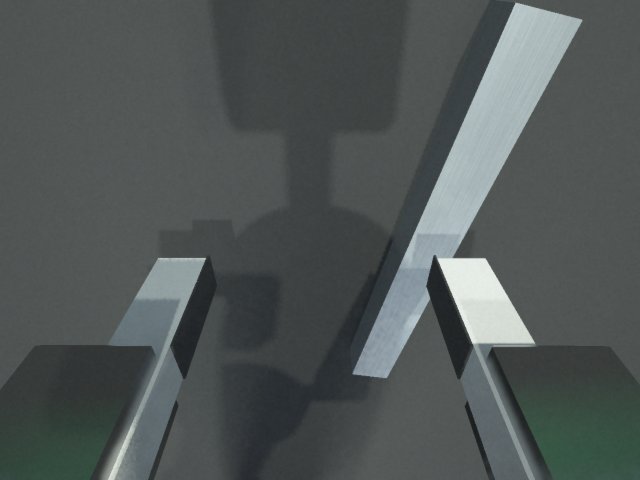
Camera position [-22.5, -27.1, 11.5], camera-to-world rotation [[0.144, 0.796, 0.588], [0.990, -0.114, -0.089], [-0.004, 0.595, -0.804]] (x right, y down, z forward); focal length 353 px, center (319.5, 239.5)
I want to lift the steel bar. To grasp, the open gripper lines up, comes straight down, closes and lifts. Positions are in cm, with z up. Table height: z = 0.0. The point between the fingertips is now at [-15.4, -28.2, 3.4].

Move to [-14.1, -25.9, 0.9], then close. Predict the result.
It's held firmly, and lifts cleanly.

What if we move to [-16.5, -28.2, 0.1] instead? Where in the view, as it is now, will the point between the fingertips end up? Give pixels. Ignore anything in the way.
[317, 189]
